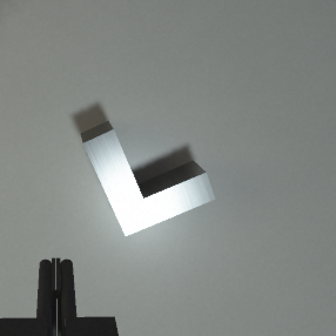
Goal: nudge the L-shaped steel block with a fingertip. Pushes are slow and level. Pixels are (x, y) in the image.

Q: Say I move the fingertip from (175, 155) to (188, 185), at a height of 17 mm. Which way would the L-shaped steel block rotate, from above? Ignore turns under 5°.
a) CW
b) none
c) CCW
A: a

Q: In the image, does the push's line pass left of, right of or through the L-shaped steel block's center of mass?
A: Right of it

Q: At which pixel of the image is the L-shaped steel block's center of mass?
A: (138, 183)
